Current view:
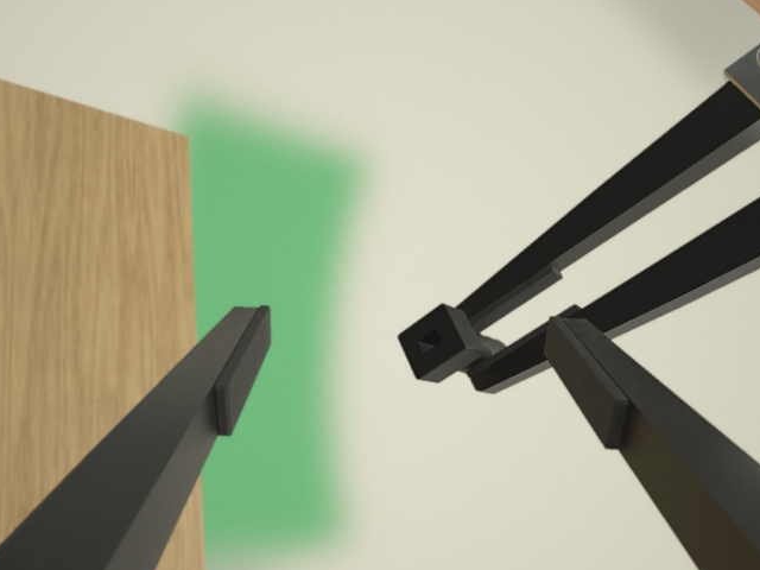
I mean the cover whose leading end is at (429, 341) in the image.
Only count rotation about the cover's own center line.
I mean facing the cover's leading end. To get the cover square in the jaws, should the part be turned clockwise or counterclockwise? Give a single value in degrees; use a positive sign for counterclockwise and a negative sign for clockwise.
0.0
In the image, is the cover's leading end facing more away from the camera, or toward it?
Toward
